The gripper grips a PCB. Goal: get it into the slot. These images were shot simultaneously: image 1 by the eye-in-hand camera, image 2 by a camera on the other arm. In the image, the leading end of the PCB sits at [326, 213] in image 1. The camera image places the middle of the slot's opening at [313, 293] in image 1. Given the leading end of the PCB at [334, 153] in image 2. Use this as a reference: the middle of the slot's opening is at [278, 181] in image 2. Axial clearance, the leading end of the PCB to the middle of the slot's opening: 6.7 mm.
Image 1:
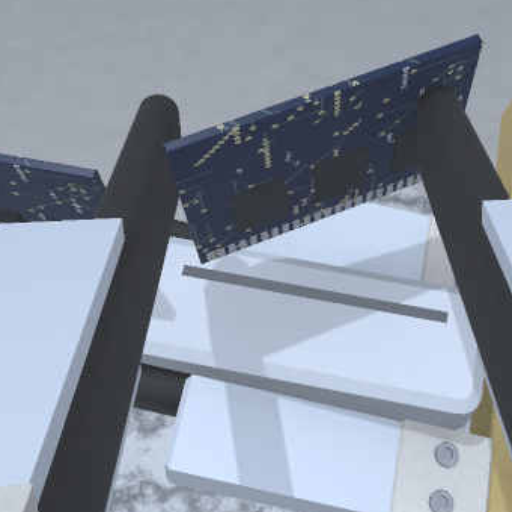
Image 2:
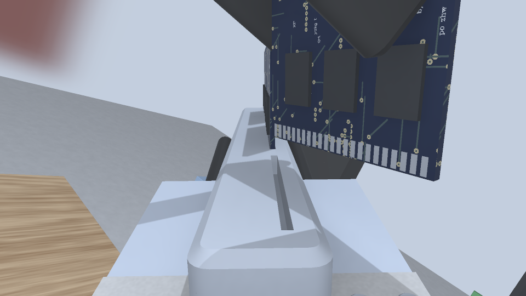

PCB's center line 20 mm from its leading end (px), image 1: [326, 162]
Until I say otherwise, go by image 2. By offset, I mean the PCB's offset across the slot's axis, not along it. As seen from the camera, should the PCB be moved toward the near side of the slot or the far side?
near
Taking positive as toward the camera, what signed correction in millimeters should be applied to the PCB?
+1.8 mm
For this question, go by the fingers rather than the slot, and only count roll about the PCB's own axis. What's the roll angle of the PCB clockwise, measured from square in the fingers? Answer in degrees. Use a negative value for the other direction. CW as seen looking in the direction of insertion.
-19
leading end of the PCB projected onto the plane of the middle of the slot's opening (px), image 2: [333, 180]
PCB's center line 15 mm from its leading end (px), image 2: [337, 86]
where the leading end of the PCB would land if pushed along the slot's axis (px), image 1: [326, 228]
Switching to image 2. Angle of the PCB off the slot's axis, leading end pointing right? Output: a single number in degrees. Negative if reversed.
0
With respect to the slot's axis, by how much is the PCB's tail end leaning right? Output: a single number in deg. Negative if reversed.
0
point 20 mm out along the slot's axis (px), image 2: [278, 94]
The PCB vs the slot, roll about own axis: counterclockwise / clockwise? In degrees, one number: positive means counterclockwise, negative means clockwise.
33
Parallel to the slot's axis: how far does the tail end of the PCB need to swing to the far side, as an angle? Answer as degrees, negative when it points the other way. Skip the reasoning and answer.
0
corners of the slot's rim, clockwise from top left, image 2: [270, 155], [277, 155], [293, 229], [281, 230]
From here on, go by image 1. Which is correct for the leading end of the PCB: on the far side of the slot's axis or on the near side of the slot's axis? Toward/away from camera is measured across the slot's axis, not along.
far side
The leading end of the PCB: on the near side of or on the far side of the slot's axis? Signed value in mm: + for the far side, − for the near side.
12.6
